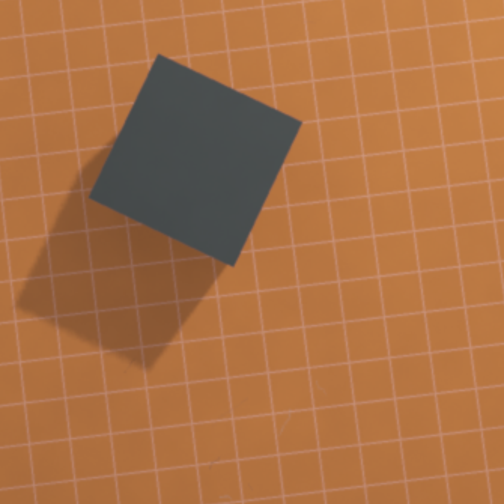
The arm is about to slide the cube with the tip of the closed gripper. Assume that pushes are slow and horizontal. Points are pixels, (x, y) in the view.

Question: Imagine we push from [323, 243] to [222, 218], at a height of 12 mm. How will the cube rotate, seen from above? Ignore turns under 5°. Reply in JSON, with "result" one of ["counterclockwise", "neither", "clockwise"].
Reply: {"result": "clockwise"}
